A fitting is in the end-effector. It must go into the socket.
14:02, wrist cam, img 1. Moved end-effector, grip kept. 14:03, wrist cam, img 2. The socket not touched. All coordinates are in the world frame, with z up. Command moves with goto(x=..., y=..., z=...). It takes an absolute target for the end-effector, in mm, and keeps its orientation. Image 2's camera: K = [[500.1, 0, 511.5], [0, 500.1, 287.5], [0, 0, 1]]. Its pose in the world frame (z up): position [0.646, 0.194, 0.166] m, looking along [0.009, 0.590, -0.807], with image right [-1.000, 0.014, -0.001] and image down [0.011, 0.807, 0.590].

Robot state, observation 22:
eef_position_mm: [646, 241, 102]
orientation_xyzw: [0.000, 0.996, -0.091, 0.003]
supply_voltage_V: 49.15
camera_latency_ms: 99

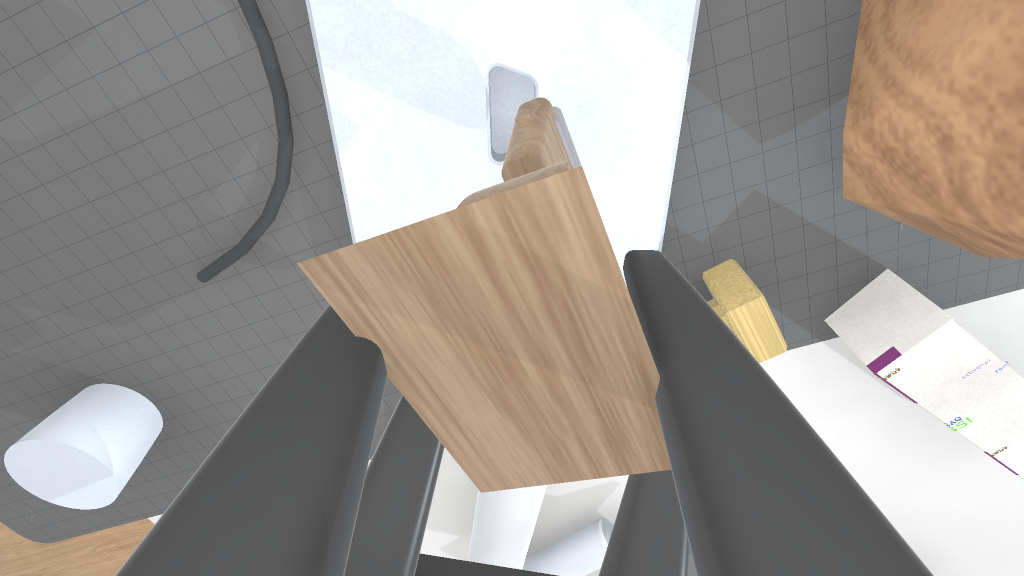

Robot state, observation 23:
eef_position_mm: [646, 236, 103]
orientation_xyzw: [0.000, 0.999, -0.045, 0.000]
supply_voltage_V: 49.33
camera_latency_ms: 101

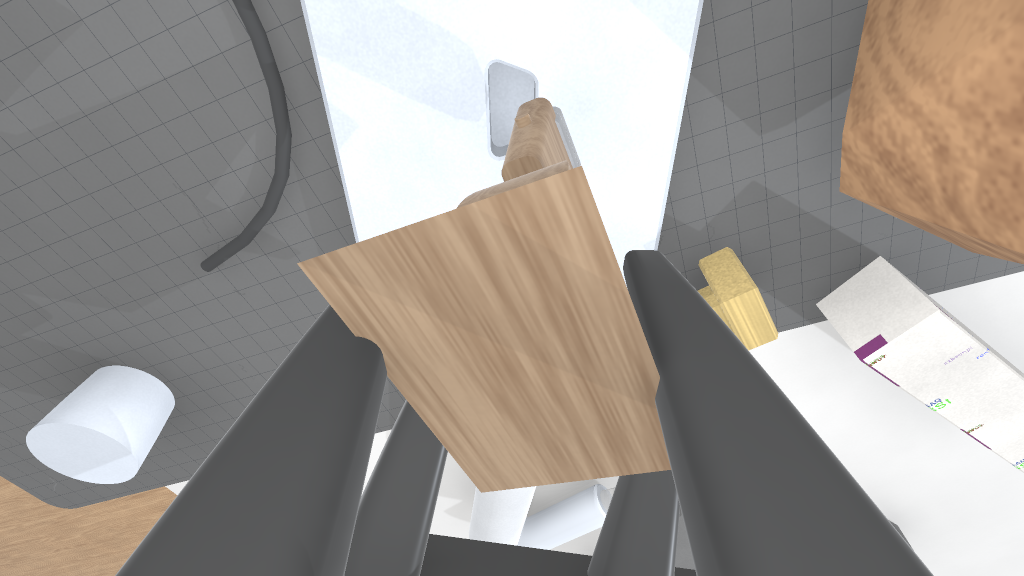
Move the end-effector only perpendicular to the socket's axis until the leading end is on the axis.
goto(x=656, y=233, z=103)
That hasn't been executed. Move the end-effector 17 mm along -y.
goto(x=646, y=219, z=103)
